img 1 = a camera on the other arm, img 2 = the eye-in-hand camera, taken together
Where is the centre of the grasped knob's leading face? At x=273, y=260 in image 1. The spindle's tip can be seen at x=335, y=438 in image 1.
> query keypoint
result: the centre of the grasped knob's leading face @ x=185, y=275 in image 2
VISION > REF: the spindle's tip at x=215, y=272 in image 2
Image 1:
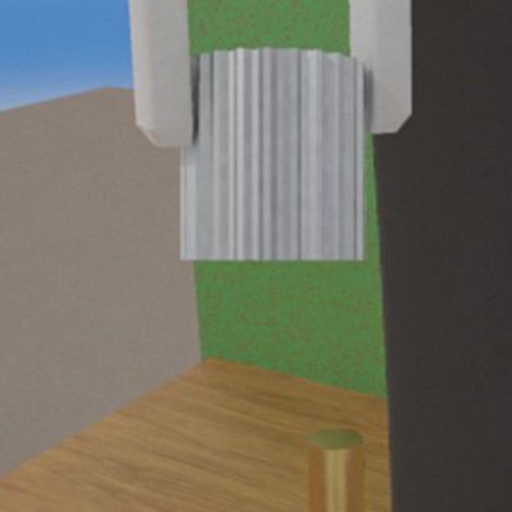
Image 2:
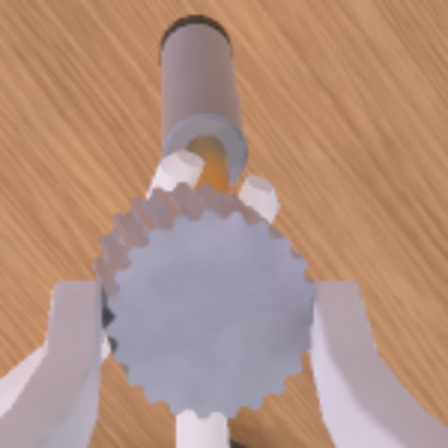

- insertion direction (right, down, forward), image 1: [0.02, 0.98, 0.22]
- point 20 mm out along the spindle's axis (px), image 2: x=221, y=344
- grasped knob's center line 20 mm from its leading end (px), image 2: x=211, y=314
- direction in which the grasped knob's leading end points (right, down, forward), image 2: [-0.04, -0.21, 0.98]
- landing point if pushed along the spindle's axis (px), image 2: x=182, y=214
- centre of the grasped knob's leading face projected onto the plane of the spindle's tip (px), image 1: x=278, y=421
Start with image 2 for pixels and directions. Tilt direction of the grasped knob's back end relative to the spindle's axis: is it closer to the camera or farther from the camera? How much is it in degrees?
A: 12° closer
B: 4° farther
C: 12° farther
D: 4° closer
A
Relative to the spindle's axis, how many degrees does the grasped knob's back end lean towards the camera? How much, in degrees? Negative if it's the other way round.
12
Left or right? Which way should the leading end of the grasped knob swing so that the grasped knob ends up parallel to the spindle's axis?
right
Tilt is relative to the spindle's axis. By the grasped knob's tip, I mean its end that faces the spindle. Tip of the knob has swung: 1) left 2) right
1
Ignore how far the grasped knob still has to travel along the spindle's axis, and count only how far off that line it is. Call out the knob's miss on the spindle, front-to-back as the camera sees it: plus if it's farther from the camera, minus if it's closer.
-7.7 mm
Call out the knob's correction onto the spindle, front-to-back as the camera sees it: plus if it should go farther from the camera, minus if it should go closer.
+7.7 mm
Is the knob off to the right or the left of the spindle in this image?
The left
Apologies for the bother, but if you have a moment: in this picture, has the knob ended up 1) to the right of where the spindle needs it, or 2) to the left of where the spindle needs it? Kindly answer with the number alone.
2
